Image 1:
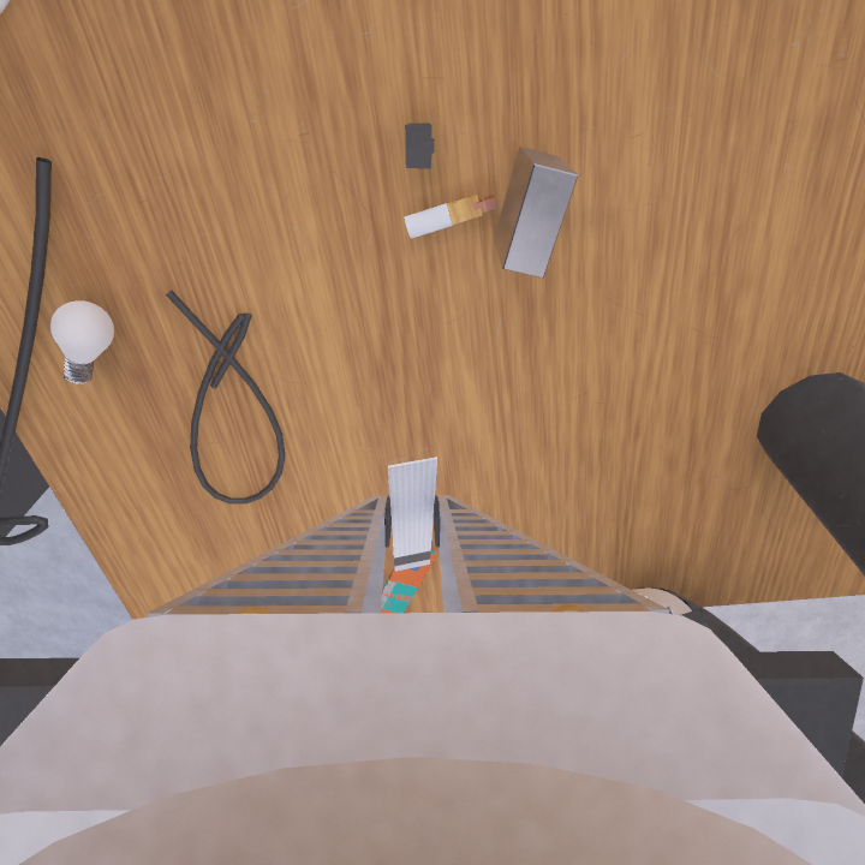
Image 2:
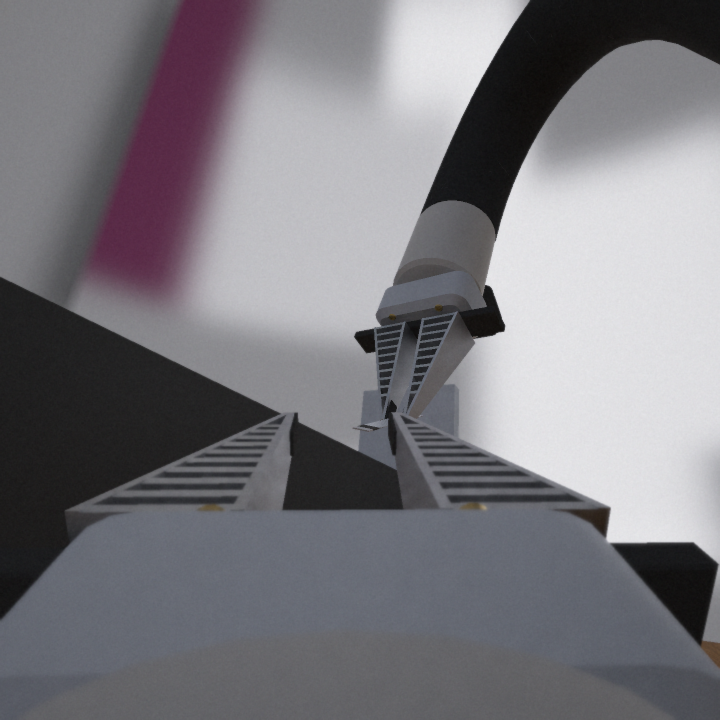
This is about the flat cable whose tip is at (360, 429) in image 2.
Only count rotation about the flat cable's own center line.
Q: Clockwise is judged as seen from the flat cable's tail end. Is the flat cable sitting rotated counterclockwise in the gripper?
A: Yes
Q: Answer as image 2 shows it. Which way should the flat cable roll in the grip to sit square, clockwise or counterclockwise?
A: Counterclockwise
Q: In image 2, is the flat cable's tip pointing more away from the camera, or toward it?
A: Toward
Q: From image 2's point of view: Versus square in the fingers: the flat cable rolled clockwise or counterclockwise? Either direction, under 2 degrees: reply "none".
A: Clockwise
